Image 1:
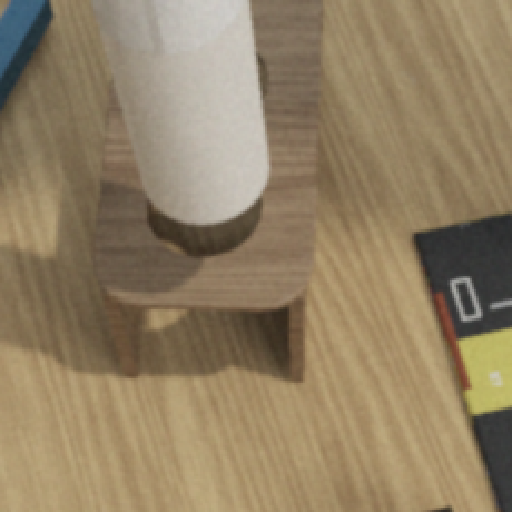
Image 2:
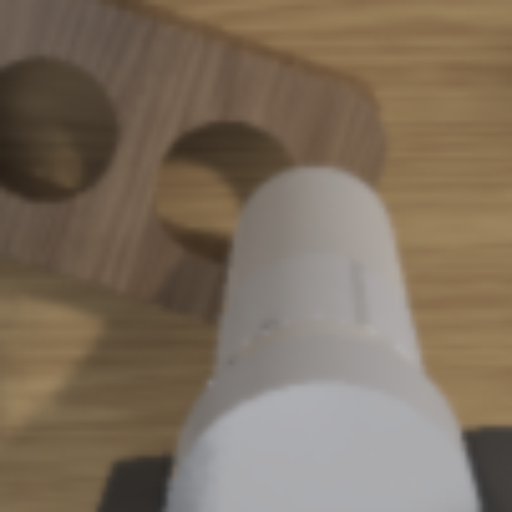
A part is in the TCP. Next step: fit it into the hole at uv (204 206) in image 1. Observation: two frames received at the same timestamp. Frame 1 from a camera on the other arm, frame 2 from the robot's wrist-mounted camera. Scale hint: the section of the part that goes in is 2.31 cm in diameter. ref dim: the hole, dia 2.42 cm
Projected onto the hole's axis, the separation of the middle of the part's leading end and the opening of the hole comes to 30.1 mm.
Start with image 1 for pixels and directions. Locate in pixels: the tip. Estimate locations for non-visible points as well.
[205, 172]
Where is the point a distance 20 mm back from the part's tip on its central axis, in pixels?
[191, 101]
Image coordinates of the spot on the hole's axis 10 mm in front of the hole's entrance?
[200, 177]
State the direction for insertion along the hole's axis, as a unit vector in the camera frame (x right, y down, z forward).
[0.03, 0.34, 0.94]
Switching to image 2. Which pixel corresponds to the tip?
[313, 241]
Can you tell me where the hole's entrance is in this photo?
[227, 192]
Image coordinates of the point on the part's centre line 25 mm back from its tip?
[315, 295]
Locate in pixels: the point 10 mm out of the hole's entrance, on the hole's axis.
[225, 205]
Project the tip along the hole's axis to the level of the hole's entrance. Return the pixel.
[309, 199]
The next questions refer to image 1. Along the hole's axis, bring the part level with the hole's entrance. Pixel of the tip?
[216, 262]
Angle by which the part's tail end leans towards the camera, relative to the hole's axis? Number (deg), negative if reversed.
0
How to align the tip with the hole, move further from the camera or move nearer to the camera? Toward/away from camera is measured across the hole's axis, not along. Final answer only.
further
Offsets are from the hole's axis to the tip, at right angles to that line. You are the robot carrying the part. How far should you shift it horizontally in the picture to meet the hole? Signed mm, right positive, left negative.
-1.2 mm
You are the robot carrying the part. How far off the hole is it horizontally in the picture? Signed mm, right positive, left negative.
+1.2 mm
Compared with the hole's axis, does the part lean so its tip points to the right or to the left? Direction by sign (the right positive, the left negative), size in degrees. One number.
3
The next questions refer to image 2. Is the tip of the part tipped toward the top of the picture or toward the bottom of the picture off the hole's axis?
up
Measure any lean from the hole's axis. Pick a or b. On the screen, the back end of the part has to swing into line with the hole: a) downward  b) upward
b
